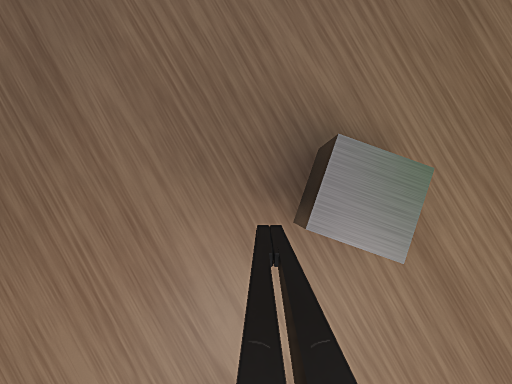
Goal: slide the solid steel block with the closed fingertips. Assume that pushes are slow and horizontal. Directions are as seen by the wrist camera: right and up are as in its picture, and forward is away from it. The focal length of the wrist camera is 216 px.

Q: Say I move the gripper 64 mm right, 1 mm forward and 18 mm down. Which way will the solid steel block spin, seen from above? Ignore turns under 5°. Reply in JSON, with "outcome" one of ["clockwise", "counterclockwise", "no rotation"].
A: {"outcome": "no rotation"}
